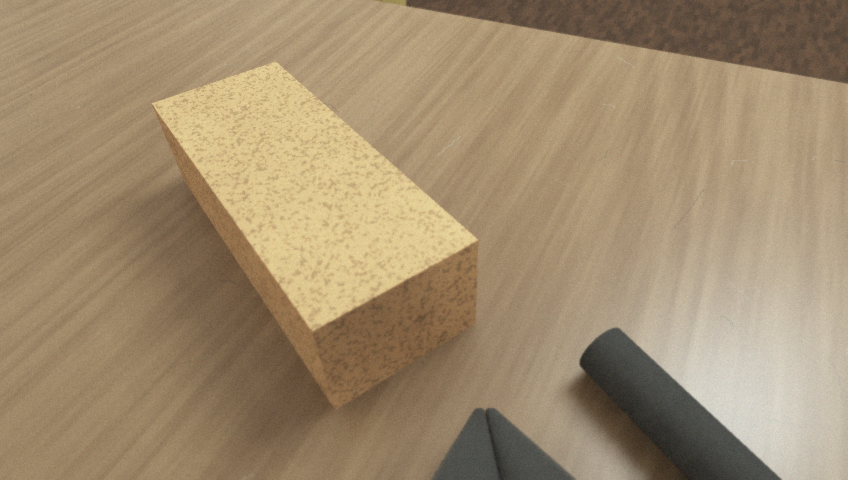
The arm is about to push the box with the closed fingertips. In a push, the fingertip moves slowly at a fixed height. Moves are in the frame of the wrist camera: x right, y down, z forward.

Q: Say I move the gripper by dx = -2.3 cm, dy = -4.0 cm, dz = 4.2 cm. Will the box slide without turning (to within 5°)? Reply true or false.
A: false
